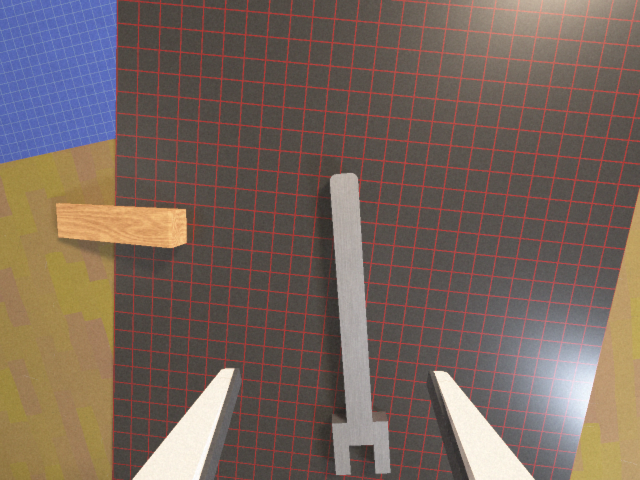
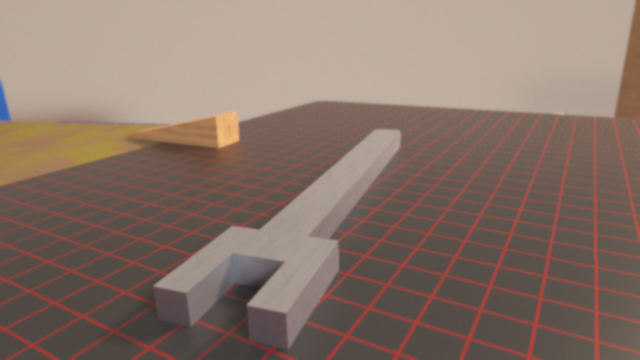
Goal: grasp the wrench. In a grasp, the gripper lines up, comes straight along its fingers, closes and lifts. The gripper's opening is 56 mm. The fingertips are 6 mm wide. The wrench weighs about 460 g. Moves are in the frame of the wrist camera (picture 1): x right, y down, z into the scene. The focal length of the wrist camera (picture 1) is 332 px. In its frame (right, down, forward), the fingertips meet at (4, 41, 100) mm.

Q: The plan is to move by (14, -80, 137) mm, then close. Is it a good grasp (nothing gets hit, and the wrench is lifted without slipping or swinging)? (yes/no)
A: no

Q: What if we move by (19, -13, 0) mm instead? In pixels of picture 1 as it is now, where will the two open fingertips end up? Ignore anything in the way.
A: (304, 332) and (492, 334)

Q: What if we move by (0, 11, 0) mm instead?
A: (239, 410) and (426, 413)

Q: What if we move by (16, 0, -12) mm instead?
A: (288, 391) and (501, 395)

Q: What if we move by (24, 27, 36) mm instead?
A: (320, 403) and (458, 406)

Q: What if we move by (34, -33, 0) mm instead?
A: (352, 264) and (541, 265)

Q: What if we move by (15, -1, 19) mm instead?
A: (295, 350) and (452, 352)

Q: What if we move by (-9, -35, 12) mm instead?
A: (222, 257) and (388, 257)

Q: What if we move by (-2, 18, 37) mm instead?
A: (257, 381) and (394, 383)
